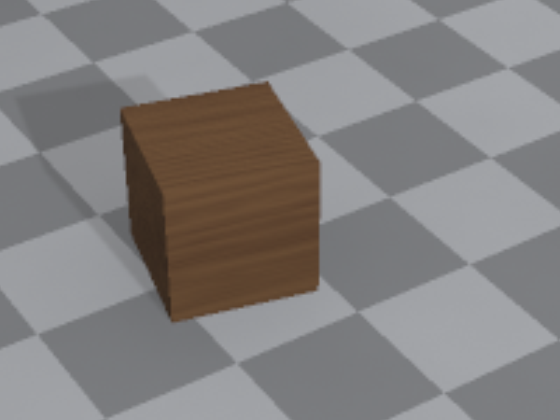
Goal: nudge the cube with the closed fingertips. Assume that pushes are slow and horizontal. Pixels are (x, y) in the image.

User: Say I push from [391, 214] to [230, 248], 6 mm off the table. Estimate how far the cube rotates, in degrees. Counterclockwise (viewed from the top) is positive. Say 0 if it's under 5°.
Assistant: -32
